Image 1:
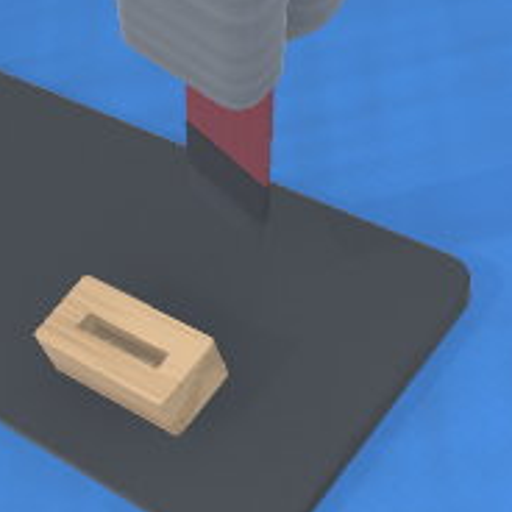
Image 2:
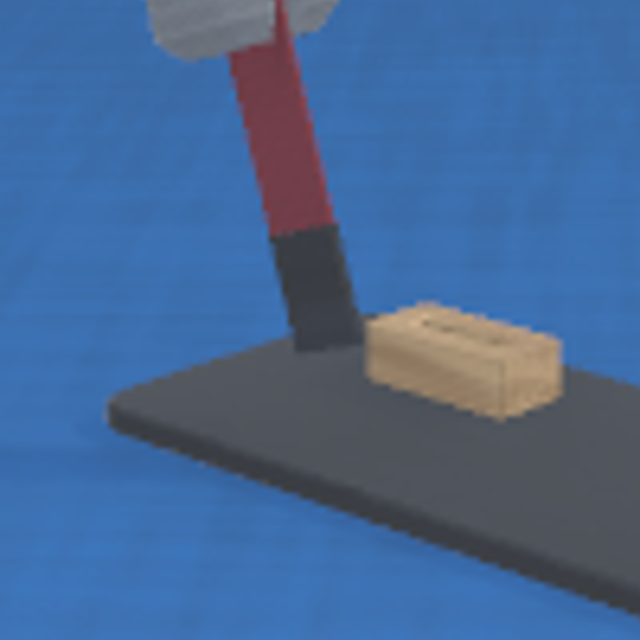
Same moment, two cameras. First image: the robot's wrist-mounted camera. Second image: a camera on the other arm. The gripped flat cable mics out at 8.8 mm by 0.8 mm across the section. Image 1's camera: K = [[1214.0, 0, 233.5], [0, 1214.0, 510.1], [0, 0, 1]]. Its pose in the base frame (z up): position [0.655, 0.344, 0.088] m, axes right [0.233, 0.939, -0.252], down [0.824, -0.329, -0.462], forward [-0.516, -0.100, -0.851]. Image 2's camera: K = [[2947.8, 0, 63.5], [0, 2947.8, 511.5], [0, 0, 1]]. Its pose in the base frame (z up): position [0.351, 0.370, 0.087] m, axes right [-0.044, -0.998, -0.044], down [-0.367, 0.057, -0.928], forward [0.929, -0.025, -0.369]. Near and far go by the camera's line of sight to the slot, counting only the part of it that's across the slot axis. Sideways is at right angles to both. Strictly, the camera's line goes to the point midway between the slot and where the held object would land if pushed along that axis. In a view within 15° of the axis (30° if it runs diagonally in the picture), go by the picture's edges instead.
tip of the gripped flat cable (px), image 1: (228, 215)
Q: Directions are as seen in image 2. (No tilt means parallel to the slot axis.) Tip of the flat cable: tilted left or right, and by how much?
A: Right by 12.9°
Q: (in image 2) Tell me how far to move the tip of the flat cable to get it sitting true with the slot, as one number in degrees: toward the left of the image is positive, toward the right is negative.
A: 12.9°
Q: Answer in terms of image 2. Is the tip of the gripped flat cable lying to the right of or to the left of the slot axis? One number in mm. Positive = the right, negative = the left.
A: -10.9
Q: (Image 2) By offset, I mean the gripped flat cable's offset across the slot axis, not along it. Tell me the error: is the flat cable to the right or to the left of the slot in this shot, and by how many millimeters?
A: To the left, 10.9 millimeters
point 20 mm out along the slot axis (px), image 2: (464, 98)
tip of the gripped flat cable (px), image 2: (330, 349)
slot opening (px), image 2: (462, 331)
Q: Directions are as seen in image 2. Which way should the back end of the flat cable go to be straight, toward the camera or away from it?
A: Toward the camera, by 14.3°.
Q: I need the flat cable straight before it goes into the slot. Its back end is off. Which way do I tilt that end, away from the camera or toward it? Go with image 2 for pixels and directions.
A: Toward the camera.
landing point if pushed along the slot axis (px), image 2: (330, 367)
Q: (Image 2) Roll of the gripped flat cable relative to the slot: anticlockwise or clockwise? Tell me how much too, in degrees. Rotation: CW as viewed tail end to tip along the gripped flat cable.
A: clockwise, 8.2 deg
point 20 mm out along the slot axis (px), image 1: (30, 176)
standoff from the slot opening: 1.6 mm
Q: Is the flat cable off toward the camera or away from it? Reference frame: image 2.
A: toward
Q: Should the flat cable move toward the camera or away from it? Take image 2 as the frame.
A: away
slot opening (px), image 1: (121, 337)
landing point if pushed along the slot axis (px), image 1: (233, 227)
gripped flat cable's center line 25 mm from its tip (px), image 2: (259, 48)
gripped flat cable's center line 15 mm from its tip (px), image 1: (227, 114)
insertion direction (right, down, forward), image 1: [0.25, 0.46, 0.85]
